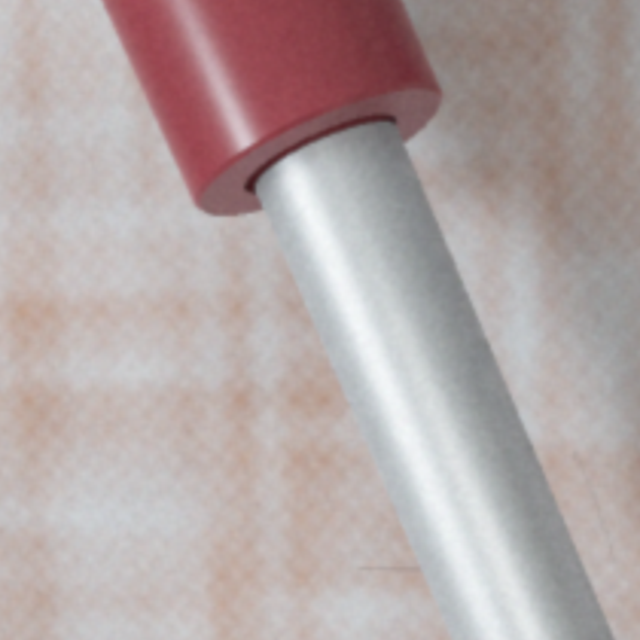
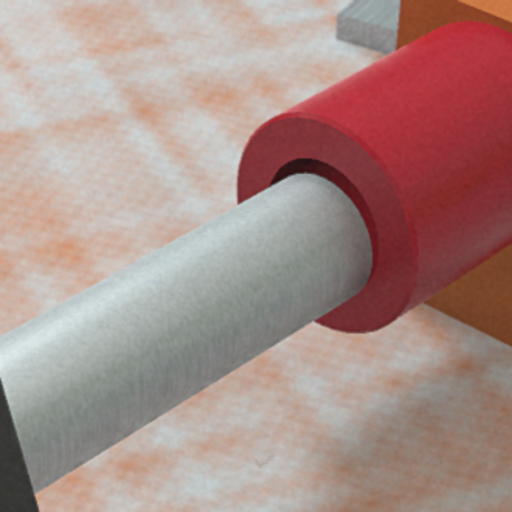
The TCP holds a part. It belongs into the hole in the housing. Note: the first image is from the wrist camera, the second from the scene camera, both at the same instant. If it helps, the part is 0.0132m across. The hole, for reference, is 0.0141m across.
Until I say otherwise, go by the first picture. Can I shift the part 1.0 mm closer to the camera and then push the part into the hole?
Yes. It's already straight, so go ahead.
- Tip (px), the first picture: [326, 159]
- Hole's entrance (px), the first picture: [321, 155]
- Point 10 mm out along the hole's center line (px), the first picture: [370, 267]
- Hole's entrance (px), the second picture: [322, 227]
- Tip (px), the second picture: [319, 237]
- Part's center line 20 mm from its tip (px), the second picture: [179, 320]
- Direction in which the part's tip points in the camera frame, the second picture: [0.67, -0.48, 0.56]
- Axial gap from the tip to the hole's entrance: 0.2 mm
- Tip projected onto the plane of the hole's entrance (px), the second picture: [321, 236]
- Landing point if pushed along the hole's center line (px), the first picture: [325, 156]
